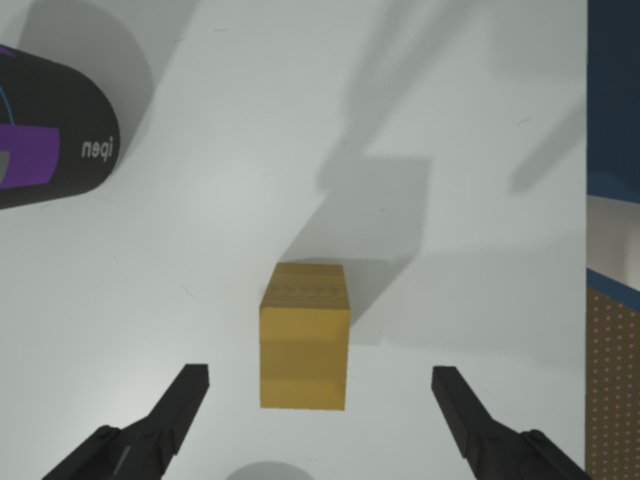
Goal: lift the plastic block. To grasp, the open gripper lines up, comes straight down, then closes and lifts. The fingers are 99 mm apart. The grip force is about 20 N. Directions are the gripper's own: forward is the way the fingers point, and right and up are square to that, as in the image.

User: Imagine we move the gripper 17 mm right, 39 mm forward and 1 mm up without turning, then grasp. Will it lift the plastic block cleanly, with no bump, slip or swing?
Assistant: Yes
